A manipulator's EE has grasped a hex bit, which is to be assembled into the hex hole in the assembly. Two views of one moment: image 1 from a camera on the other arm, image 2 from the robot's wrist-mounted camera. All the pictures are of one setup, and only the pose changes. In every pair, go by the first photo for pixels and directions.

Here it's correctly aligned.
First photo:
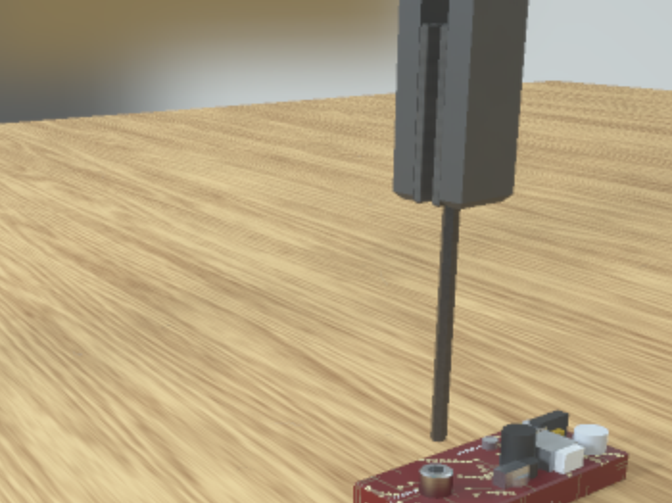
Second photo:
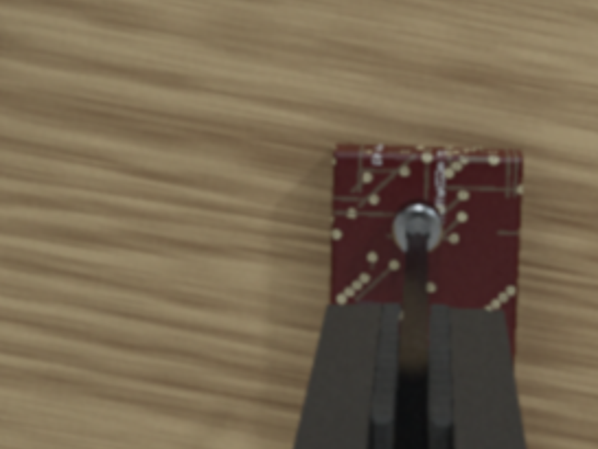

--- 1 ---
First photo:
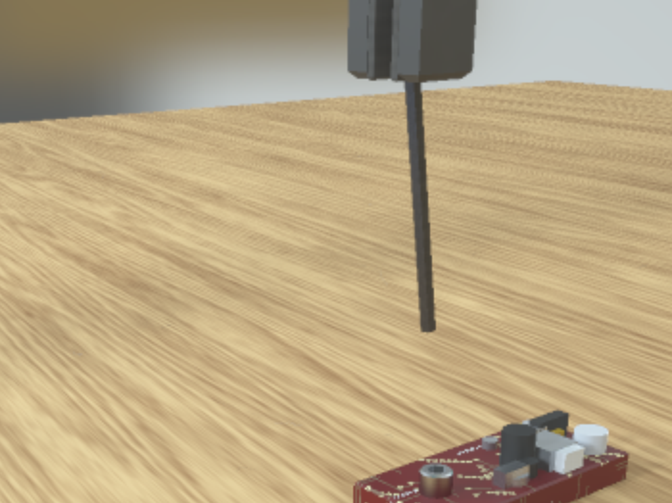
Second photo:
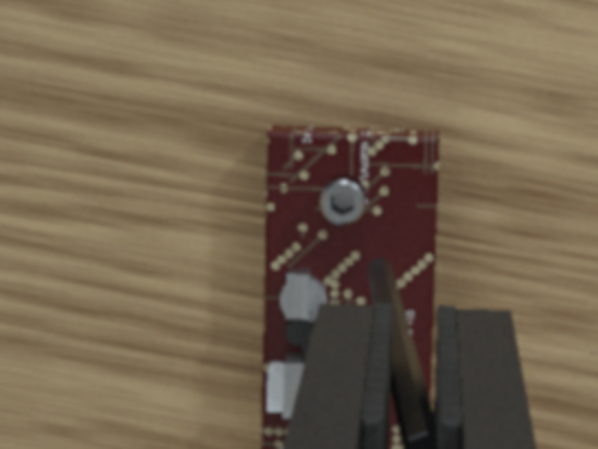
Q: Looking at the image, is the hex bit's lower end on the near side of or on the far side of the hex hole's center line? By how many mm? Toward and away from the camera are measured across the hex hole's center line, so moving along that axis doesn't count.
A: far side, 6 mm
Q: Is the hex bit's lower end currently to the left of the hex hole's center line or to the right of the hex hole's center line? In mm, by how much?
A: left, 3 mm
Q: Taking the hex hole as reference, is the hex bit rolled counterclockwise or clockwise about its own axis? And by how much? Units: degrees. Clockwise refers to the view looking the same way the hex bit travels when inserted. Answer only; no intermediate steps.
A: clockwise, 8°
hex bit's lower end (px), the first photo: [428, 330]
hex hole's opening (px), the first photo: [436, 469]
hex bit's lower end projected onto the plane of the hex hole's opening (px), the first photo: [421, 456]
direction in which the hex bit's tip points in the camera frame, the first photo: [0.13, 0.91, 0.39]

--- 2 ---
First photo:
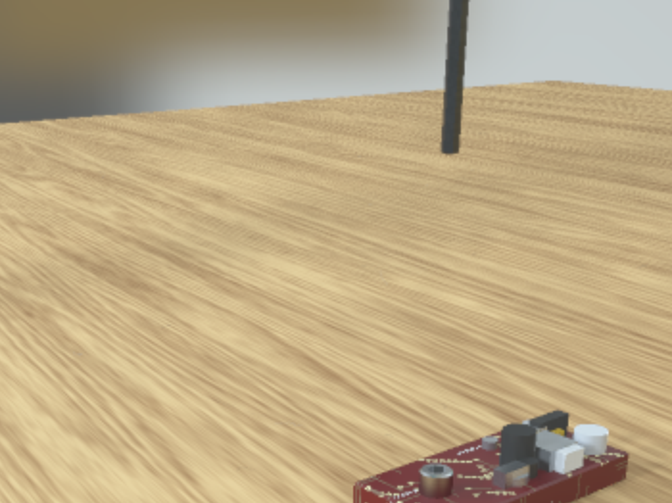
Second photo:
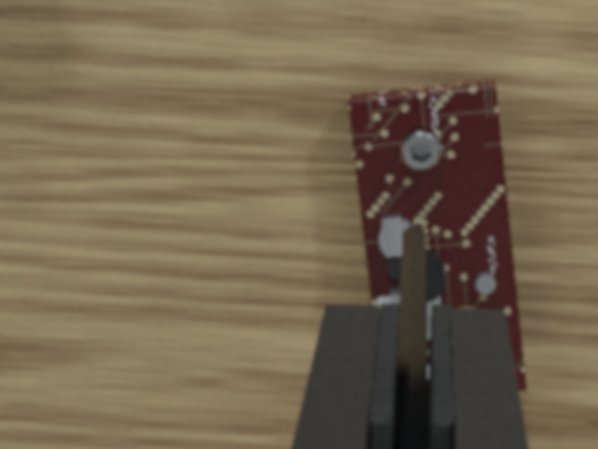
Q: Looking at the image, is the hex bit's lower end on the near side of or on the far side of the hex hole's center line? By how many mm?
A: near side, 2 mm
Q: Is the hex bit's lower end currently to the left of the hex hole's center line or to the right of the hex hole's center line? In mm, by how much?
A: left, 1 mm
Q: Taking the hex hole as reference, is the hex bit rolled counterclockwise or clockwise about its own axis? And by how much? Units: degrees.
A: counterclockwise, 1°
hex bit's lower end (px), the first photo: [449, 153]
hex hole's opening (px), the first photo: [436, 469]
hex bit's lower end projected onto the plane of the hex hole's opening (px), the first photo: [432, 472]
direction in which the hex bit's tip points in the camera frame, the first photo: [0.02, 0.91, 0.41]

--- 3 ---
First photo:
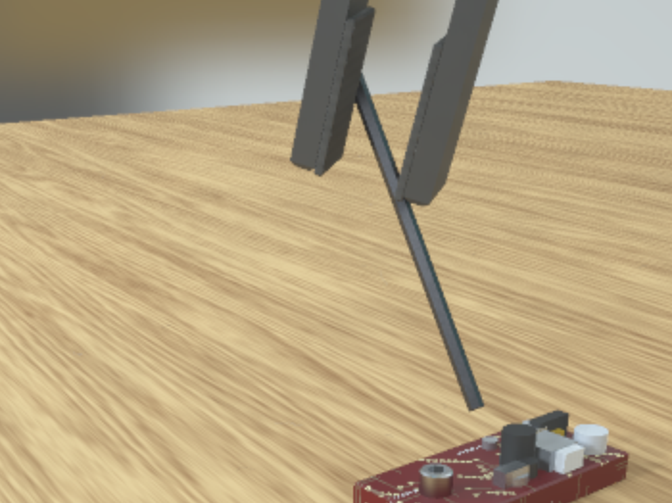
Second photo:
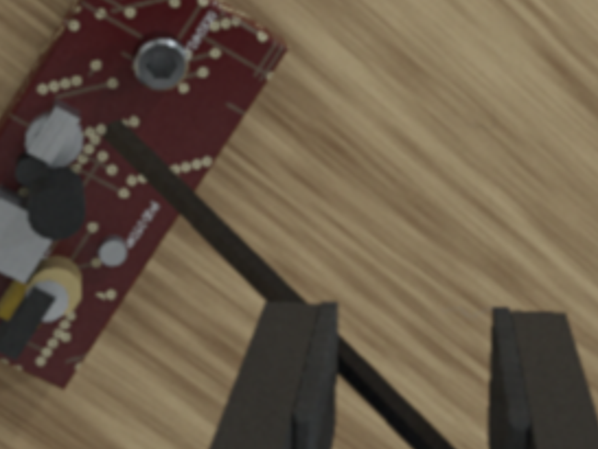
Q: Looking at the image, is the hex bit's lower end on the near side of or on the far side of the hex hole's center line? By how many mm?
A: far side, 3 mm
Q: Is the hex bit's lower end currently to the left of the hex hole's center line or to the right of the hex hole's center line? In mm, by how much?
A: right, 8 mm
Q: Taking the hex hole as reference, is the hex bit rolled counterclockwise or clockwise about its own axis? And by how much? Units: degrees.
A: counterclockwise, 14°
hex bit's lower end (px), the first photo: [476, 409]
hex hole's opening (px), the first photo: [436, 469]
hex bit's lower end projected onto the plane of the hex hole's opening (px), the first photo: [472, 465]
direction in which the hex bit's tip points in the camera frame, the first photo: [0.34, 0.94, 0.00]

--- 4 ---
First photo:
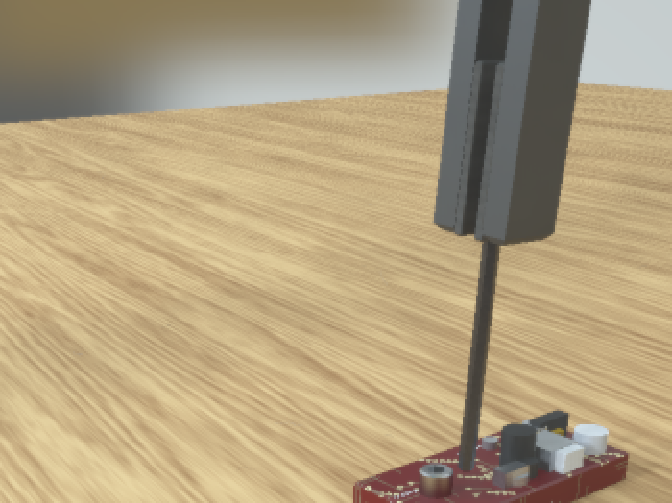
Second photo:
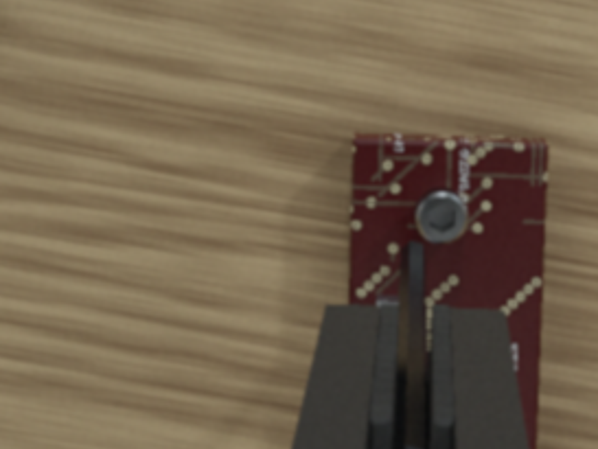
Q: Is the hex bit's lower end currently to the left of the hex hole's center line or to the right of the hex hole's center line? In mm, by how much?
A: right, 6 mm
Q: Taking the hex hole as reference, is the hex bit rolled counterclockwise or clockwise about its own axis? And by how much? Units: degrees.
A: counterclockwise, 17°
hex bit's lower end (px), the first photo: [465, 468]
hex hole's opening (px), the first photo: [436, 469]
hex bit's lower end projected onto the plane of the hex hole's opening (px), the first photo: [465, 469]
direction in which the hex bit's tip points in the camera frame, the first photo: [-0.02, 0.90, 0.43]

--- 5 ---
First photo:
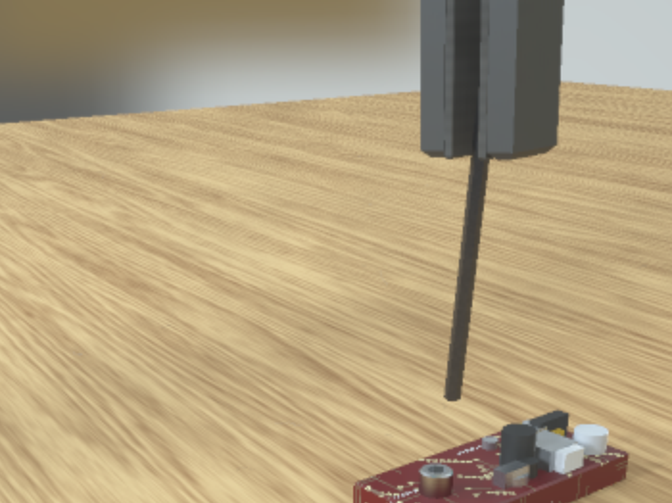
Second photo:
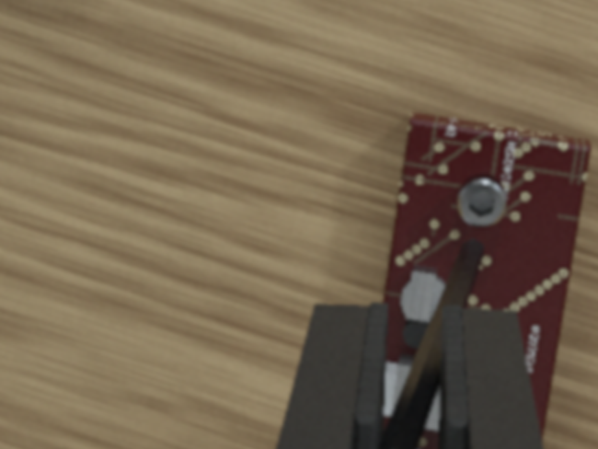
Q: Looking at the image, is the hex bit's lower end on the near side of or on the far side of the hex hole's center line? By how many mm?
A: far side, 2 mm
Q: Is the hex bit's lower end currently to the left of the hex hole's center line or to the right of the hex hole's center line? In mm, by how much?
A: right, 2 mm
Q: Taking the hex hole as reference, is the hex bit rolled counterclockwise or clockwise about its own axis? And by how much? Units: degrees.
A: counterclockwise, 7°
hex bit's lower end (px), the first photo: [452, 398]
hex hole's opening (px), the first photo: [436, 469]
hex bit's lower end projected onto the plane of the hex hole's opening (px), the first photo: [447, 466]
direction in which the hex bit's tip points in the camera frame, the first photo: [-0.02, 0.88, 0.47]
